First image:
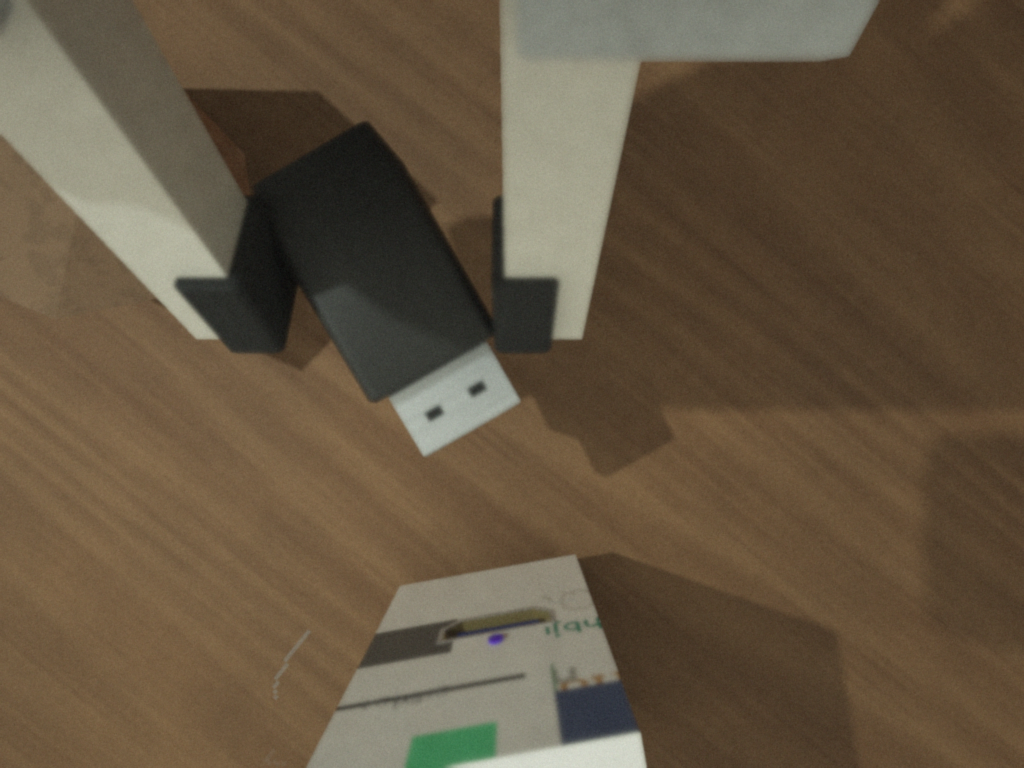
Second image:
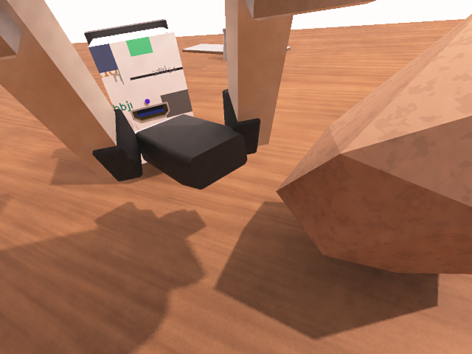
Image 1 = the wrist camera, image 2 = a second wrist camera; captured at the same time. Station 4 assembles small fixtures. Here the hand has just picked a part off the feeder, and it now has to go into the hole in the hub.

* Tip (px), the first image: [473, 427]
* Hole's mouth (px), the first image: [497, 622]
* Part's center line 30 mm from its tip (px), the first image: [352, 221]
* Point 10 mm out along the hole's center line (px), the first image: [484, 550]
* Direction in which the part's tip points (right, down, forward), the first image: [0.49, 0.86, 0.10]
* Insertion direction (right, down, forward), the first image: [0.18, 0.98, 0.02]
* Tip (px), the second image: [153, 131]
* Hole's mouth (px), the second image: [151, 113]
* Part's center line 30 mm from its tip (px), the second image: [202, 153]
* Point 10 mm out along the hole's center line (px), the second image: [154, 121]
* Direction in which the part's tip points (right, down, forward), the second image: [-0.65, -0.32, 0.69]
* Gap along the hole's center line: 26.9 mm
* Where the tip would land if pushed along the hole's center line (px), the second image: [144, 107]
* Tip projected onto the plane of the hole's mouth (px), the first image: [510, 629]
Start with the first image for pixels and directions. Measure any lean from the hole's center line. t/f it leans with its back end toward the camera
true
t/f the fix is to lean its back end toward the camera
false
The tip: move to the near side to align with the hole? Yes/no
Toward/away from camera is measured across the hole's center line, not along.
No
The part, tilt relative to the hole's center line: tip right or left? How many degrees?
Right, 19.9 deg
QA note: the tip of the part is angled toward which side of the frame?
Right
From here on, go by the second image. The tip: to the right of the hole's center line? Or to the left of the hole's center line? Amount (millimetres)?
Left, 1.7 mm
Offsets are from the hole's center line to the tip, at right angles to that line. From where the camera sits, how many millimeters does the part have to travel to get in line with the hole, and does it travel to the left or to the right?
1.7 mm, to the right
